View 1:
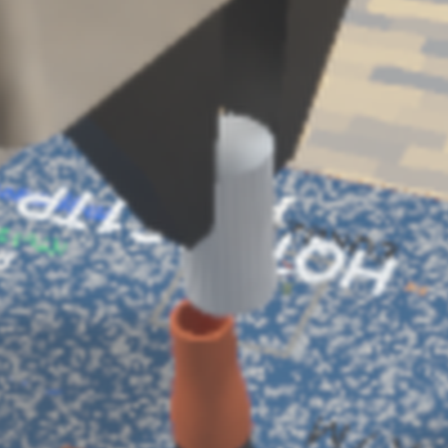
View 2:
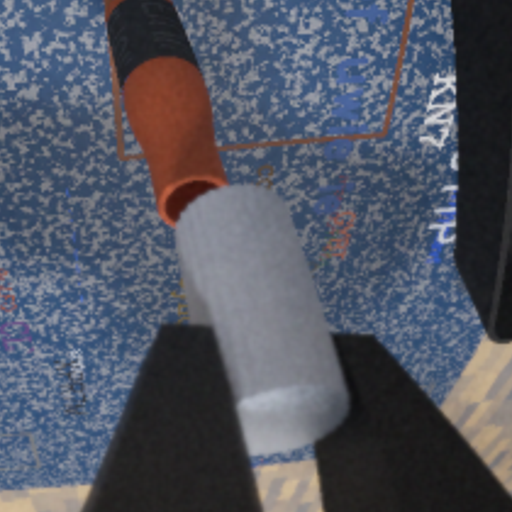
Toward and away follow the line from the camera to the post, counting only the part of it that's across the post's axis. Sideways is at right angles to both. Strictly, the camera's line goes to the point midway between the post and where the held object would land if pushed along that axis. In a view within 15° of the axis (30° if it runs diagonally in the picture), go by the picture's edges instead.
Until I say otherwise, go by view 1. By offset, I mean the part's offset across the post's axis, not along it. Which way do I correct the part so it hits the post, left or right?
left

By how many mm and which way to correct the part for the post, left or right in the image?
5.7 mm left

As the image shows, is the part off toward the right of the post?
Yes

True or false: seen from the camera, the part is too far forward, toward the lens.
True

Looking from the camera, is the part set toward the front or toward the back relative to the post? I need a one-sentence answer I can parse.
It is set toward the front.
